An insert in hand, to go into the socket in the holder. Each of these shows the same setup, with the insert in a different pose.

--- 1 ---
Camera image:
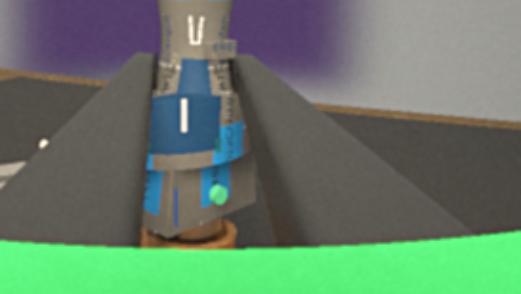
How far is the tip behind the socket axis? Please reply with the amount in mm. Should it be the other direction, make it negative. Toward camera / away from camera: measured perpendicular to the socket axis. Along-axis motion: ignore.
0.5
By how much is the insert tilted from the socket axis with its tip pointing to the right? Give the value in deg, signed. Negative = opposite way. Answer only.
0
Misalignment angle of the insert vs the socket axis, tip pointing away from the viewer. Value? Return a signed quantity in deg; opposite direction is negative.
0
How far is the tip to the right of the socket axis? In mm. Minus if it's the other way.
-0.7

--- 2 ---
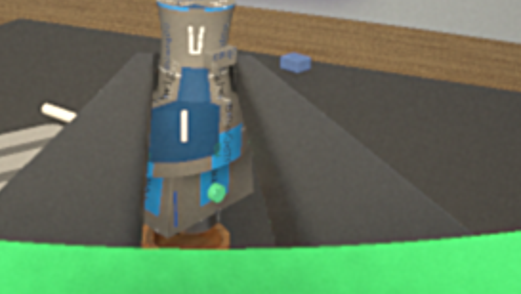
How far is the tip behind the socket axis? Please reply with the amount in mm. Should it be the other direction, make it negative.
0.0
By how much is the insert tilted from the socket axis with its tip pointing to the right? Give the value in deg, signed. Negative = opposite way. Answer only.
0
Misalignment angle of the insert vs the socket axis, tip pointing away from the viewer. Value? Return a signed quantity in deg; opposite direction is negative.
0
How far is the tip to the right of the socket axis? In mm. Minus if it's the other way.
0.0

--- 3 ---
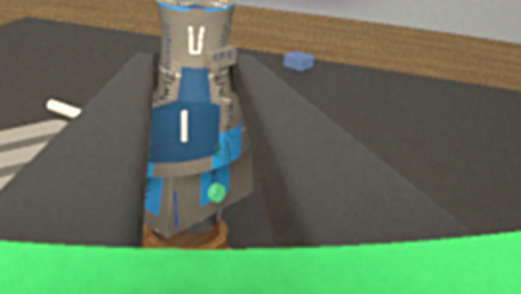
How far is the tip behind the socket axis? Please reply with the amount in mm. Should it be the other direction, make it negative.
-5.8
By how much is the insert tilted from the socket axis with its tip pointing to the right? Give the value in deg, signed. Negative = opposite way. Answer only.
0
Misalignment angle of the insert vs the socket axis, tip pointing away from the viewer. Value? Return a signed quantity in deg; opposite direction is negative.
0
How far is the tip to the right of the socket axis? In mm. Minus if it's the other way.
0.7

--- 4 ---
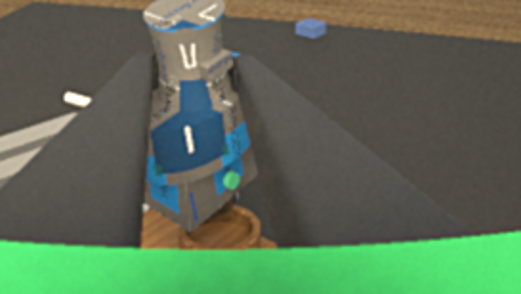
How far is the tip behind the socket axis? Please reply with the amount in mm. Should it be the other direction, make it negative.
5.8
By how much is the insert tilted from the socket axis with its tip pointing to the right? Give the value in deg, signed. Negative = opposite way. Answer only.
4
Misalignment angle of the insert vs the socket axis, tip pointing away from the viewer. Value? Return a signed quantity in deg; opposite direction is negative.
9
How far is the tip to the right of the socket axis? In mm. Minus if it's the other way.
-3.2

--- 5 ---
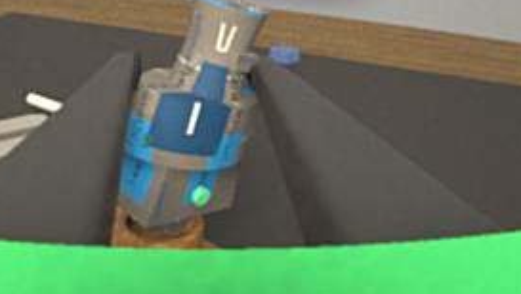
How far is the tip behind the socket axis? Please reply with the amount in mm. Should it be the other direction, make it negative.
-3.6
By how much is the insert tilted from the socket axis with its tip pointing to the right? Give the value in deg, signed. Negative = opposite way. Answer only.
-15
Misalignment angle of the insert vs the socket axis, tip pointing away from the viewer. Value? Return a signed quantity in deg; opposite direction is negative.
-3
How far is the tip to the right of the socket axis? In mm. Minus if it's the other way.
0.8

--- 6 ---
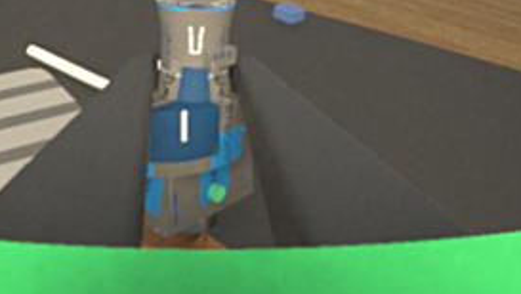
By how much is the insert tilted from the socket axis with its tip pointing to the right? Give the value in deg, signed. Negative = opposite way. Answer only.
5
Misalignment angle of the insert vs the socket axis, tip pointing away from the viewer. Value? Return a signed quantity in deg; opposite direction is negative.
-8
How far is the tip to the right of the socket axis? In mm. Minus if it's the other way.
7.2

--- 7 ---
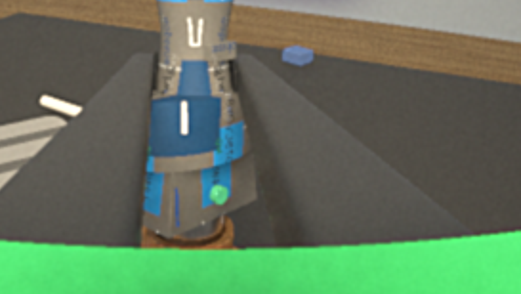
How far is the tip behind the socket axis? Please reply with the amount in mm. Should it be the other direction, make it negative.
-2.2
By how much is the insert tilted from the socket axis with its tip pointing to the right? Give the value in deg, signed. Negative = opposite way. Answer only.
1
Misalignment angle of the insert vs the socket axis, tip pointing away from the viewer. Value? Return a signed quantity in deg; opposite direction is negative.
-7
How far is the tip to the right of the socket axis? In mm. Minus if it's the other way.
0.2

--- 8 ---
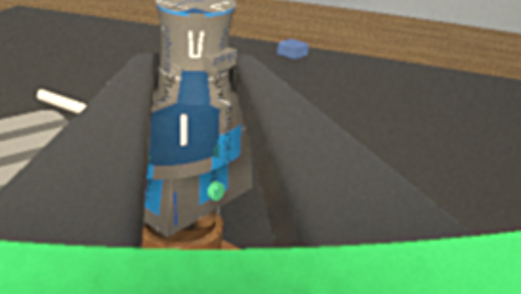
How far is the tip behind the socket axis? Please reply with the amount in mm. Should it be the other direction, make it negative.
3.3
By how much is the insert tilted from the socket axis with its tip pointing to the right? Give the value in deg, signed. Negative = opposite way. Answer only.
0
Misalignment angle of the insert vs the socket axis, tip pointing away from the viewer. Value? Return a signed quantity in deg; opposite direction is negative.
3
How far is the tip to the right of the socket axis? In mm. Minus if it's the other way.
2.9
